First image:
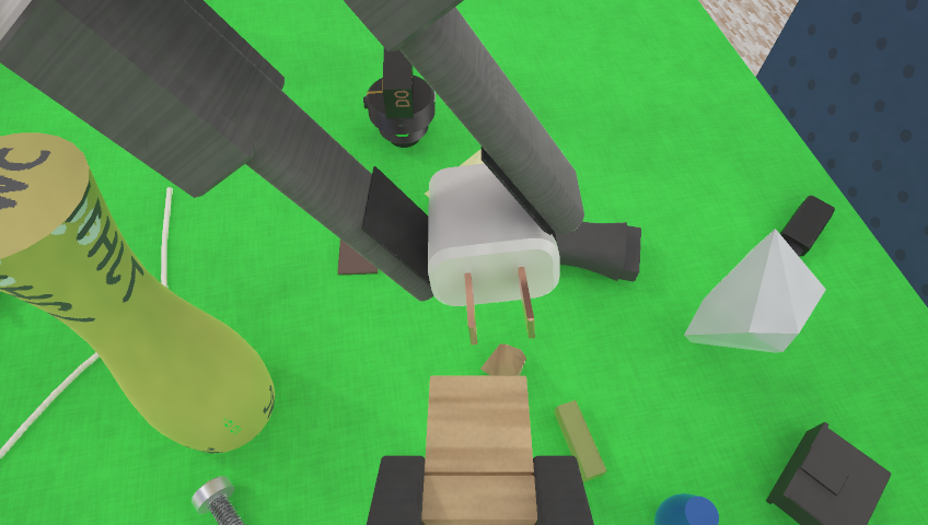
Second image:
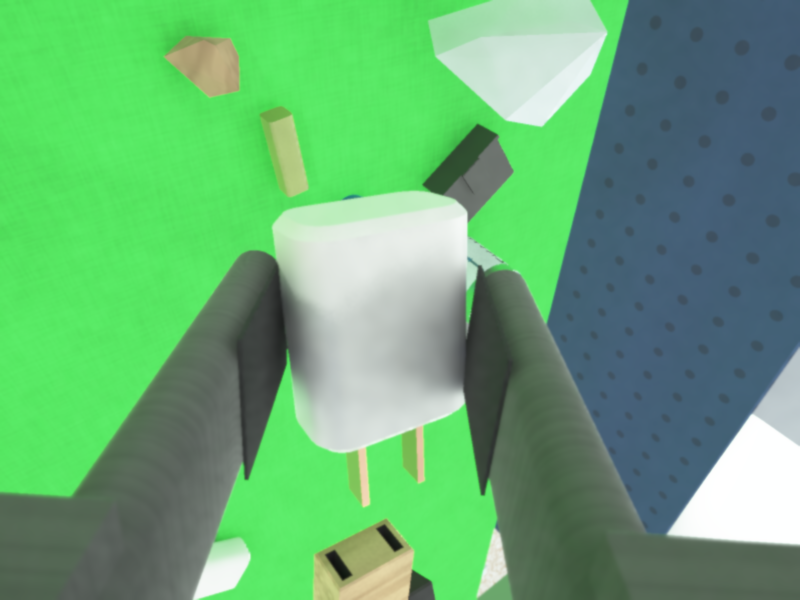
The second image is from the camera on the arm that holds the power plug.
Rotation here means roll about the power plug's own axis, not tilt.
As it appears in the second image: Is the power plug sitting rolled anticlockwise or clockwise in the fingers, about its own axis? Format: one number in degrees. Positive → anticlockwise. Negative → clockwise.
30
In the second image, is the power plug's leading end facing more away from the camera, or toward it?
Away
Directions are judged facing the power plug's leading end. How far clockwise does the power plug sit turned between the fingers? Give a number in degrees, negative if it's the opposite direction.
30
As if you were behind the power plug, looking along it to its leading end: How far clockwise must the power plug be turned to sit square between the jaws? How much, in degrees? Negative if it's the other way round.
30
